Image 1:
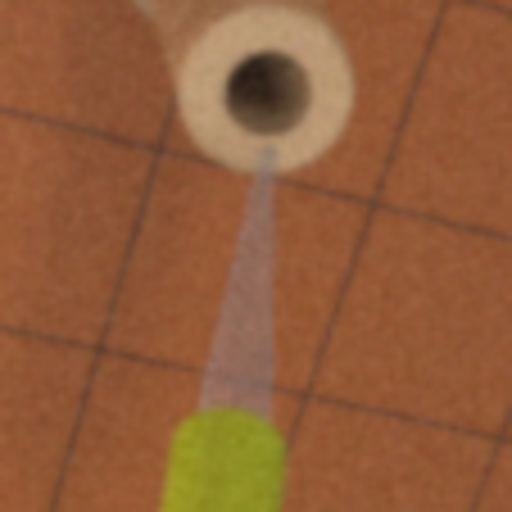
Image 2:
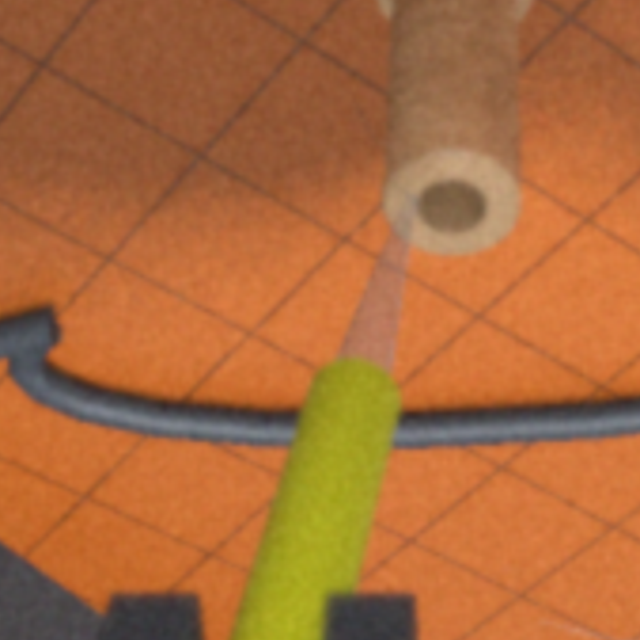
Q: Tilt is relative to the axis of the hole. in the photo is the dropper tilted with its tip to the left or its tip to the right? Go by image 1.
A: right
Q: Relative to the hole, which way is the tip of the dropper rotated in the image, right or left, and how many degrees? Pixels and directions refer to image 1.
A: Right, 15 degrees
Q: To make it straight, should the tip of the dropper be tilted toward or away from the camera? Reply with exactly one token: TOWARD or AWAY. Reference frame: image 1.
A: AWAY
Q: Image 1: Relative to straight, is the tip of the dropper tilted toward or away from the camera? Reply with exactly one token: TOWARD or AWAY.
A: TOWARD
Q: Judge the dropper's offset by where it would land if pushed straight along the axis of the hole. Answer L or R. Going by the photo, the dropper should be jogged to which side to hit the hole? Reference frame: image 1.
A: R
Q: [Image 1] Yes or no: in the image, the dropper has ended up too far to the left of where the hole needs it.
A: Yes
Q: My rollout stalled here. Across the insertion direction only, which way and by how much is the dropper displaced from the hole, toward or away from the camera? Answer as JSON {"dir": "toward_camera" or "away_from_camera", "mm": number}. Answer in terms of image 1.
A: {"dir": "away_from_camera", "mm": 3.9}
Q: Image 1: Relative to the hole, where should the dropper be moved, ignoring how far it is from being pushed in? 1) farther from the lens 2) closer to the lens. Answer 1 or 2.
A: 2
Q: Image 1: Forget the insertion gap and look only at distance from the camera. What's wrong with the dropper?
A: Too far from the camera.
